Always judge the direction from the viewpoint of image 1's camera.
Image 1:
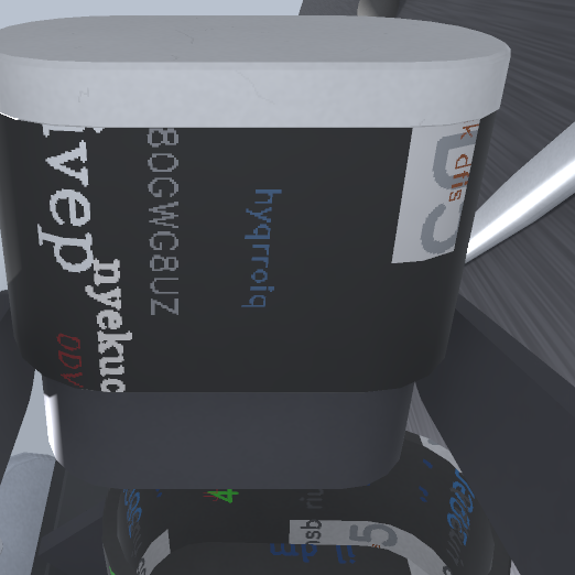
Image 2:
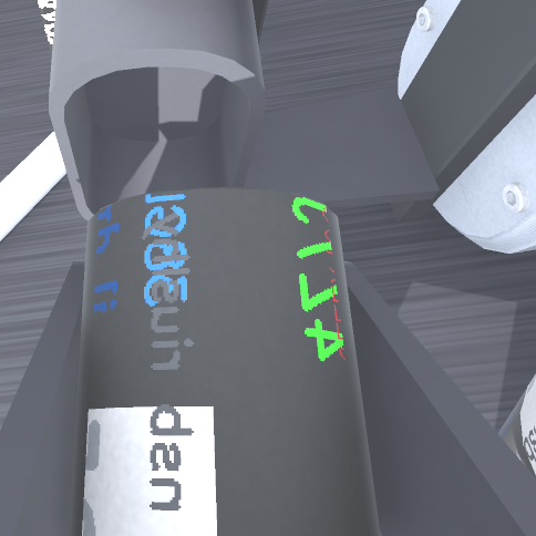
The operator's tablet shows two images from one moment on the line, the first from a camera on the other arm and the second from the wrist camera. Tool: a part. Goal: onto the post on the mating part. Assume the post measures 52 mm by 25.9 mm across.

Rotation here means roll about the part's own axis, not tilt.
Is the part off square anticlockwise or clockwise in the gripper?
Clockwise

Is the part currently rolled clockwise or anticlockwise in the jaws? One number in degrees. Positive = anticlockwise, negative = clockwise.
-4.0
